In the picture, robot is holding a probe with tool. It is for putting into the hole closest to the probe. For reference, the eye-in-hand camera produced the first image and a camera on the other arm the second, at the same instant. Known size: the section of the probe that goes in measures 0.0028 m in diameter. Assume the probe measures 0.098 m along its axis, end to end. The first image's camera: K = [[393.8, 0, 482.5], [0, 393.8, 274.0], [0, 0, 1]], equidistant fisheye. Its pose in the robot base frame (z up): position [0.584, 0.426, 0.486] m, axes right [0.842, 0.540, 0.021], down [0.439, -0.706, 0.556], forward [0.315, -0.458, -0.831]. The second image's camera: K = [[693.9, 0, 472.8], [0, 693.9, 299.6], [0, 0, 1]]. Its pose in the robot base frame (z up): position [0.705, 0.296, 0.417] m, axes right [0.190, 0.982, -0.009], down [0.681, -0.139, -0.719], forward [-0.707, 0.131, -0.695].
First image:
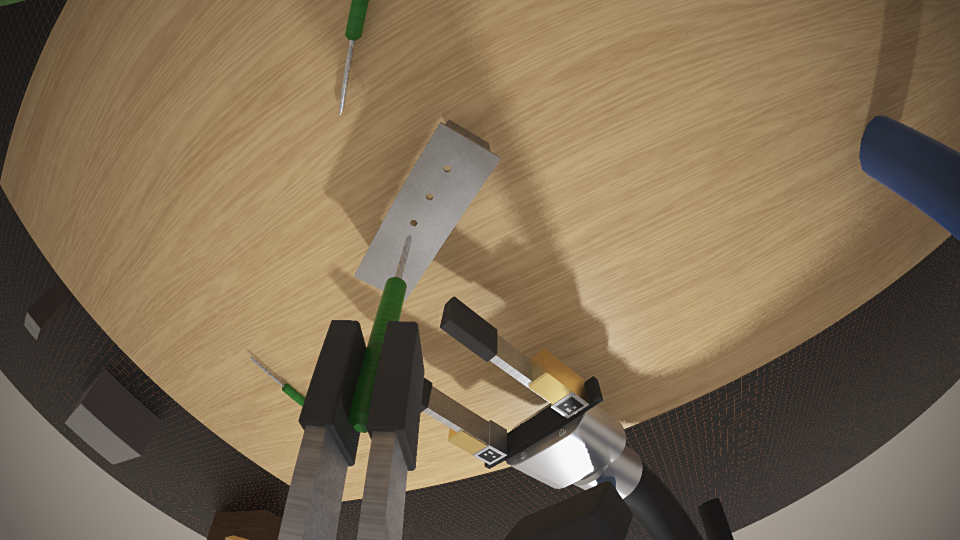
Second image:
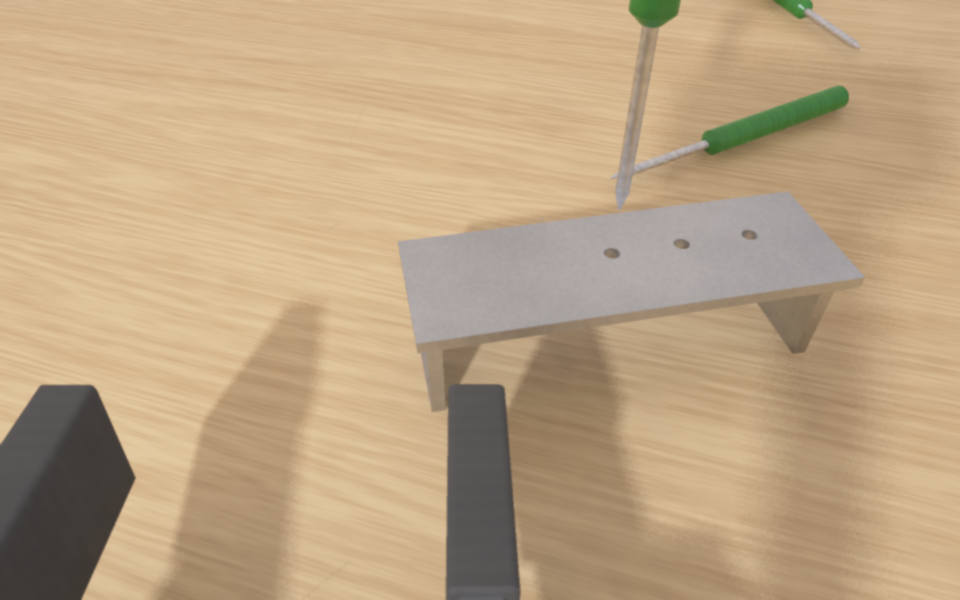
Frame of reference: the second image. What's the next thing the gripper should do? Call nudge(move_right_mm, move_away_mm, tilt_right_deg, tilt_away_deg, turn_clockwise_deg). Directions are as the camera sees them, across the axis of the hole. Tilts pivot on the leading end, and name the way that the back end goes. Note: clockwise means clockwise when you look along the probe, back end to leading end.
nudge(0.1, 0.1, 0, 0, 0)
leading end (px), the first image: [410, 234]
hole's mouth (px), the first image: [413, 223]
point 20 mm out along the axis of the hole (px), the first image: [407, 244]
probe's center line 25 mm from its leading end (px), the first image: [401, 265]
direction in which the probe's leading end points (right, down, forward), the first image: [-0.02, -0.56, 0.83]
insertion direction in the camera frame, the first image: [-0.02, -0.56, 0.83]
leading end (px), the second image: [619, 209]
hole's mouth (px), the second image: [612, 253]
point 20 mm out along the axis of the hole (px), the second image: [626, 171]
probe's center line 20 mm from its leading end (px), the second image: [635, 117]
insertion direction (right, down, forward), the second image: [0.01, 0.72, 0.69]
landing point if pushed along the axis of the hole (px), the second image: [611, 253]
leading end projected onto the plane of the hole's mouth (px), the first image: [413, 223]
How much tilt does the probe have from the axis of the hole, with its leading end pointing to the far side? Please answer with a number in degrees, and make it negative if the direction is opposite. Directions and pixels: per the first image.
0
